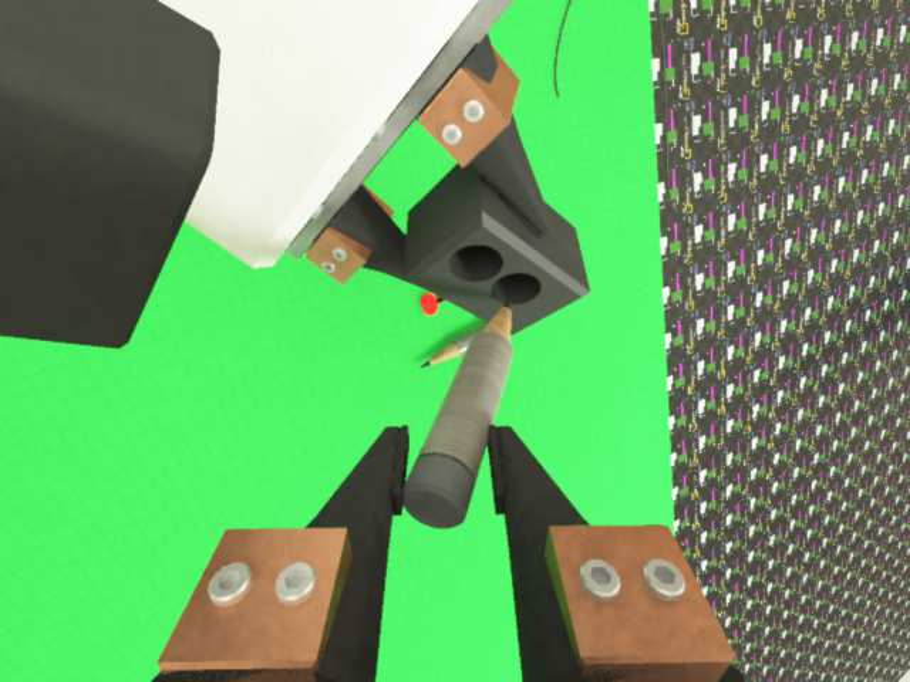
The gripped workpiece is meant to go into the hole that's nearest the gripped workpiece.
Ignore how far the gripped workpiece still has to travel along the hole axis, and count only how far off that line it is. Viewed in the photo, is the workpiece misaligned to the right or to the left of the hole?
Left
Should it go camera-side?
Yes.
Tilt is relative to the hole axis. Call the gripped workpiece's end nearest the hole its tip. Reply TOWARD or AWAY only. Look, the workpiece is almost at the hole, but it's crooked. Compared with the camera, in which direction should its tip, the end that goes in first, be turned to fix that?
TOWARD
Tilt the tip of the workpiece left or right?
Left
